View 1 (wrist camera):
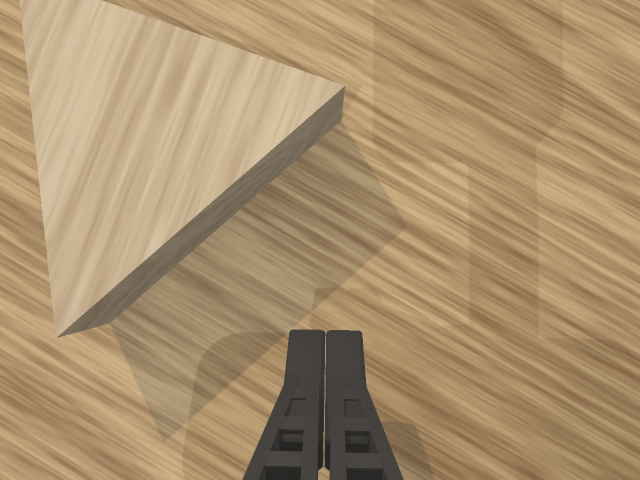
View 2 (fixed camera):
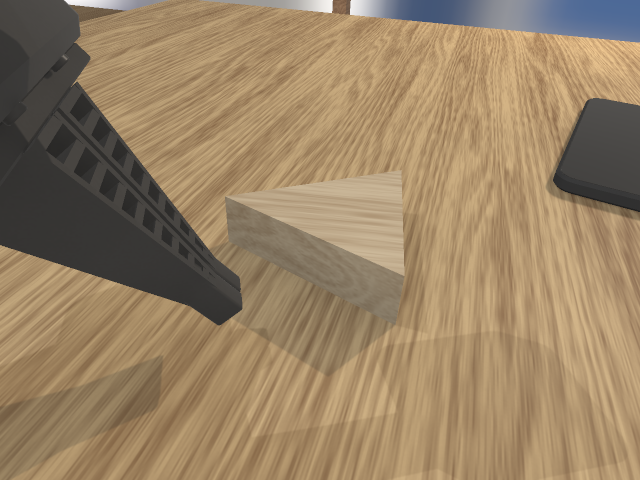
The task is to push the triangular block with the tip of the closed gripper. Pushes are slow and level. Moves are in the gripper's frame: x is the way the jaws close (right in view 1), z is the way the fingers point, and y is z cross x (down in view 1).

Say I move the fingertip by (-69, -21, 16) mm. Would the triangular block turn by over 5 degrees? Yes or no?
Yes

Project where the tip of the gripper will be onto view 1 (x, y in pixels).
(14, 216)

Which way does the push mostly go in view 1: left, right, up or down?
left
